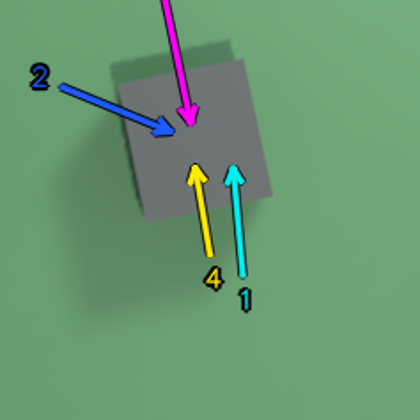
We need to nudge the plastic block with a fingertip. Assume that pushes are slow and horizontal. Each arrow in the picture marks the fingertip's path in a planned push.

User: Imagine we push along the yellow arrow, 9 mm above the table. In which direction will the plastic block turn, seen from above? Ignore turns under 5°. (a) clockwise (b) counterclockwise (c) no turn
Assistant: c

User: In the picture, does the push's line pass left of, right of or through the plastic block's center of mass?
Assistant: Through it
